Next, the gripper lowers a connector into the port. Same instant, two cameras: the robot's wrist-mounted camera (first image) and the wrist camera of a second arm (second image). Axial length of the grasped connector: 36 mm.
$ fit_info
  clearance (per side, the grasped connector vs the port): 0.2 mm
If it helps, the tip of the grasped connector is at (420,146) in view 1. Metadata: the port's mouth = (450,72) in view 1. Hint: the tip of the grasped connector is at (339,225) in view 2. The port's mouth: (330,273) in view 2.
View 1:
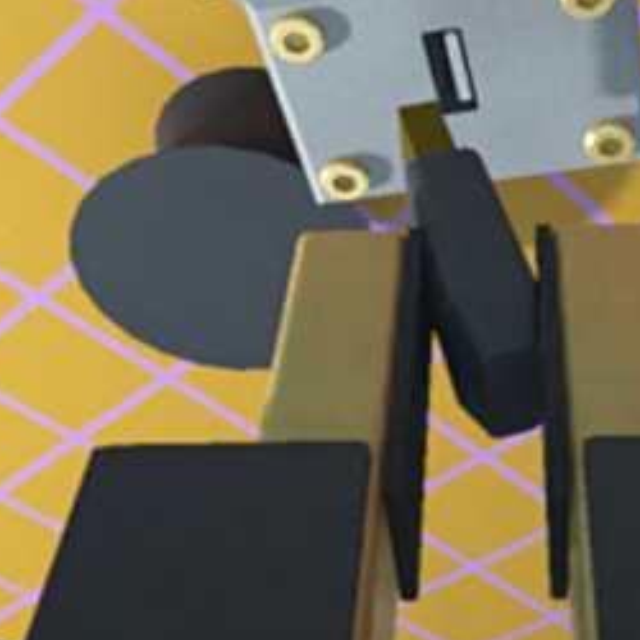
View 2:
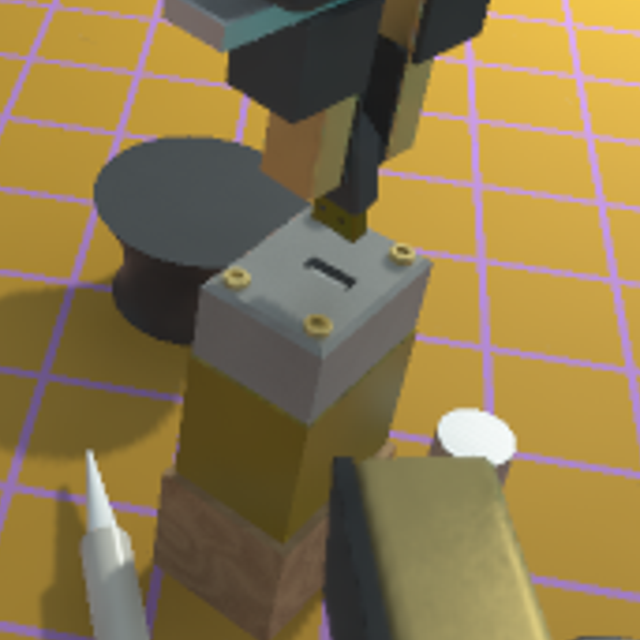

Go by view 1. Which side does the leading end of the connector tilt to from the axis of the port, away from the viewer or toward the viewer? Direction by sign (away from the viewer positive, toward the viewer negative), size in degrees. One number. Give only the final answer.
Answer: 4
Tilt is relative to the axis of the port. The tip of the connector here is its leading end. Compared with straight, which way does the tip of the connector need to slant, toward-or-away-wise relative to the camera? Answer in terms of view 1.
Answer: Toward the camera
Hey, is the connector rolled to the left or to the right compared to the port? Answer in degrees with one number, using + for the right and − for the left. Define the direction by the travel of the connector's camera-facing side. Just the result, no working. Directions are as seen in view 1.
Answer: 8
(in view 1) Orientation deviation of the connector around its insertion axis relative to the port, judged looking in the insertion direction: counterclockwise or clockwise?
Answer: clockwise
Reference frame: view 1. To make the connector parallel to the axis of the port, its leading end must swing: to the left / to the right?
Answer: right
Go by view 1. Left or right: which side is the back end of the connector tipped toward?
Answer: Right
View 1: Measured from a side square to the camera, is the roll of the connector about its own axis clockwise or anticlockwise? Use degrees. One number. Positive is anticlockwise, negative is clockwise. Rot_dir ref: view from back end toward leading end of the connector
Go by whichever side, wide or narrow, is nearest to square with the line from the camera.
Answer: -12
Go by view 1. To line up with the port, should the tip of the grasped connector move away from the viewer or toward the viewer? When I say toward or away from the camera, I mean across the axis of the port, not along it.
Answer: toward
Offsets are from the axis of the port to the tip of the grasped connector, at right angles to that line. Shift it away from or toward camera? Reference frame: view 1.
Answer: Toward
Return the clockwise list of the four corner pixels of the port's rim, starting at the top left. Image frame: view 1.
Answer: (419,32), (460,26), (480,110), (441,116)
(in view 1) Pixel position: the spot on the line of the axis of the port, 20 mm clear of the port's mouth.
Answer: (444,184)
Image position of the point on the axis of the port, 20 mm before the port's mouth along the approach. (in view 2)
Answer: (345,201)
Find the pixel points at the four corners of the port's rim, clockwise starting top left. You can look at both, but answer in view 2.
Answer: (301,265), (313,255), (359,280), (347,291)
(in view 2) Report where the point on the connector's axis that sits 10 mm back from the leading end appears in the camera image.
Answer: (339,195)
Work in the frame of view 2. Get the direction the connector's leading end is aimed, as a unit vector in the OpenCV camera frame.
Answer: [0.14, 0.61, 0.78]
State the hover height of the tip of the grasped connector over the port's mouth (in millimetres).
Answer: 10.6
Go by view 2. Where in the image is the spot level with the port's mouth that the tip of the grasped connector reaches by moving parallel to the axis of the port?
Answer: (331,262)
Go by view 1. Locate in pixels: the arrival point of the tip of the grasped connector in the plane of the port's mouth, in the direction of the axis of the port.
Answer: (425,90)
